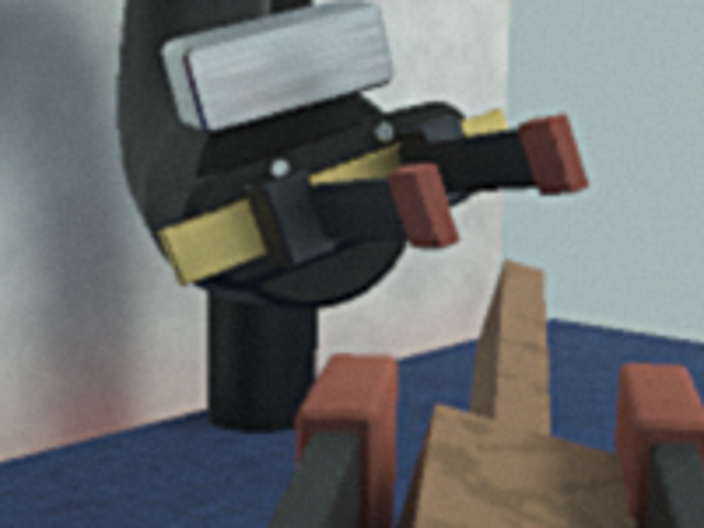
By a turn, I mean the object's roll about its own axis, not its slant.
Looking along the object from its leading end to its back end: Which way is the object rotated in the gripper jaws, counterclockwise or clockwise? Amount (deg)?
counterclockwise, 15°
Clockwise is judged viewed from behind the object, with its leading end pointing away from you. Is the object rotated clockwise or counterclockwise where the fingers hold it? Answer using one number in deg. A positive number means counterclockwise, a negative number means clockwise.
-15
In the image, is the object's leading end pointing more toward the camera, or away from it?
away
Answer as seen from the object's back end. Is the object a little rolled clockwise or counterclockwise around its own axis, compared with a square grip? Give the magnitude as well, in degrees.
clockwise, 15°
